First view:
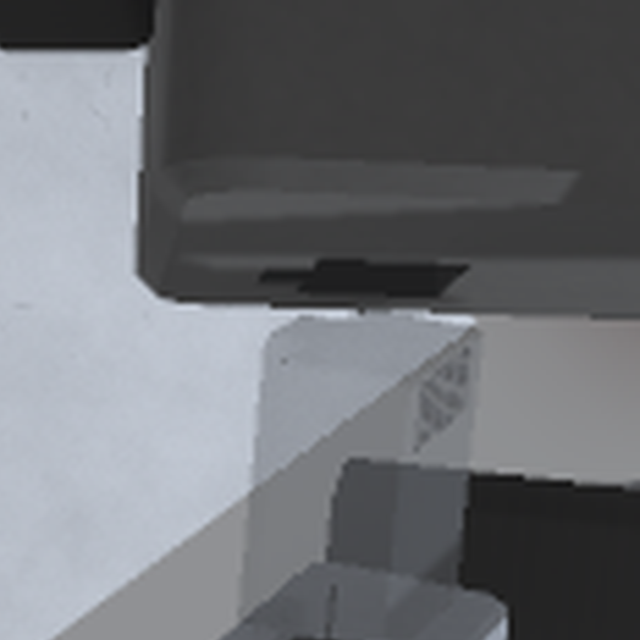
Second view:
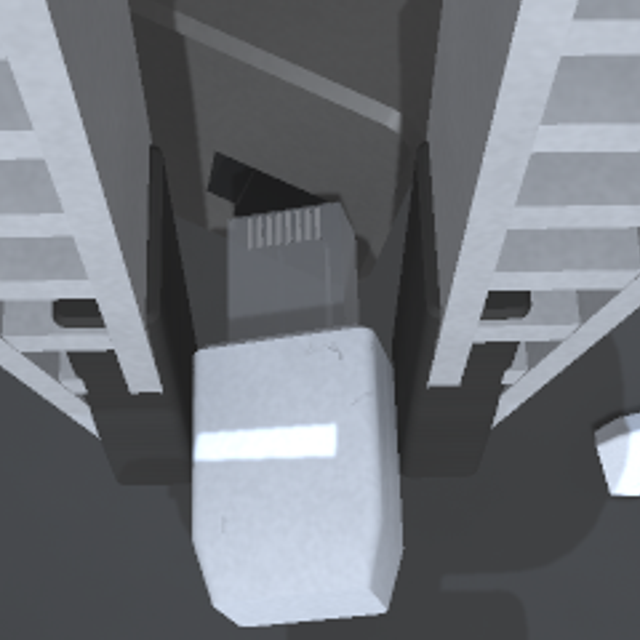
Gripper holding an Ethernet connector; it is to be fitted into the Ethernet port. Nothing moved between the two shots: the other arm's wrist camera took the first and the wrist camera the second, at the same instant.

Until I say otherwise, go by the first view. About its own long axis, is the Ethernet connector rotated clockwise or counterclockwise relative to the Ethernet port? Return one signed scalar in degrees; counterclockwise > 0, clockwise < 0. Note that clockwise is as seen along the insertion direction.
25
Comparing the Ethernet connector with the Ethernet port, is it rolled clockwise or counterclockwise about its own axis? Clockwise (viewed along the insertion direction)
counterclockwise
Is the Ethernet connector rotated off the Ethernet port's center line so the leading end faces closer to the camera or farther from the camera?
closer
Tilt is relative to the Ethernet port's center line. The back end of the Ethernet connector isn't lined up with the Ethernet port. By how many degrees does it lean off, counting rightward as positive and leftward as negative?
-4°
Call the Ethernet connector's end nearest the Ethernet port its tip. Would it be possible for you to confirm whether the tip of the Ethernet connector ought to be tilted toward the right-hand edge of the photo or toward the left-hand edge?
It ought to be tilted toward the left-hand edge.
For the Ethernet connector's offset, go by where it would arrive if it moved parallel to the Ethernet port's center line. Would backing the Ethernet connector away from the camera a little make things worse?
Yes
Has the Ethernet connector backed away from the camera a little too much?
Yes
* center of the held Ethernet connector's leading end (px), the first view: [386, 342]
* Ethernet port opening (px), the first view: [380, 279]
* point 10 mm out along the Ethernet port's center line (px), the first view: [374, 487]
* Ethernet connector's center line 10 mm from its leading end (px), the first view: [366, 534]
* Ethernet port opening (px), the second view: [265, 195]
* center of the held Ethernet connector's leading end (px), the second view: [292, 225]
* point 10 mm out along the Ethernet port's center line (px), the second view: [228, 270]
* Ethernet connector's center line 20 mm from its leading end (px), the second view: [296, 405]
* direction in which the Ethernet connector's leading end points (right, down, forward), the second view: [-0.04, -0.92, 0.38]
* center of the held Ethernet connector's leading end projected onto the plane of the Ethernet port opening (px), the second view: [301, 206]
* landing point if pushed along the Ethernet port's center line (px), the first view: [387, 290]
